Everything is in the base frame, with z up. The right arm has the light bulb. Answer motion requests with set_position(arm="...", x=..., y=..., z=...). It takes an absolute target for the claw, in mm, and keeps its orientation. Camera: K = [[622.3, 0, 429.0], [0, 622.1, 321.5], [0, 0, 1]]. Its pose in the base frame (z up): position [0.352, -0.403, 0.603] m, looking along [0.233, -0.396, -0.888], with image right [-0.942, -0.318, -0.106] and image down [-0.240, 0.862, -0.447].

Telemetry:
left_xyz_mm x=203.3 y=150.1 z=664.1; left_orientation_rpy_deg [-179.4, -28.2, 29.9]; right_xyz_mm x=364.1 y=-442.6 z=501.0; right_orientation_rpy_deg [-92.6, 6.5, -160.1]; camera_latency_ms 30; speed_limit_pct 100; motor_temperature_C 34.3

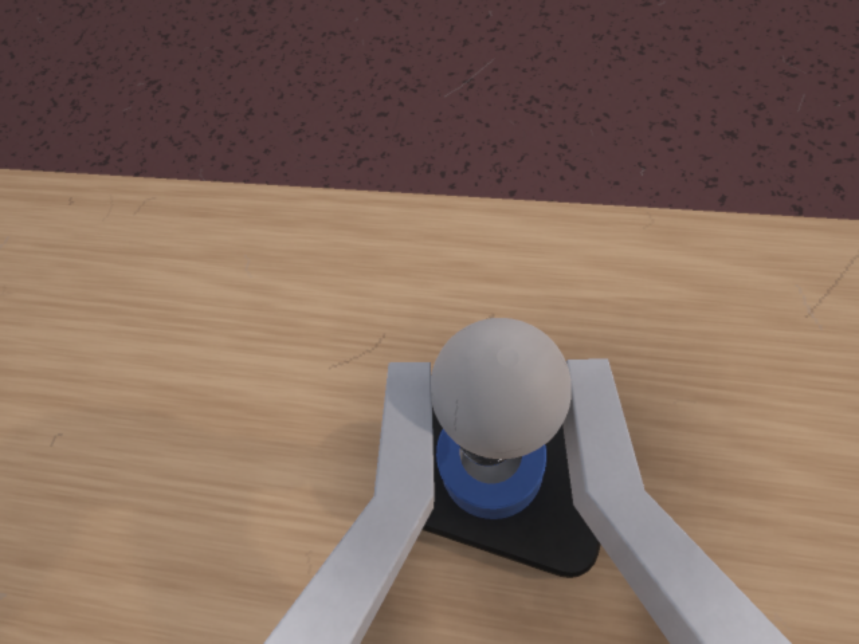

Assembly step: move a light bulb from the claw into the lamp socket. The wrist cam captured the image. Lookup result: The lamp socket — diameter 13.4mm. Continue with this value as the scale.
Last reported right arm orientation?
[-92.6, 6.5, -160.1]

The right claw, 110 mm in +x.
set_position(arm="right", x=474.1, y=-442.6, z=501.0)
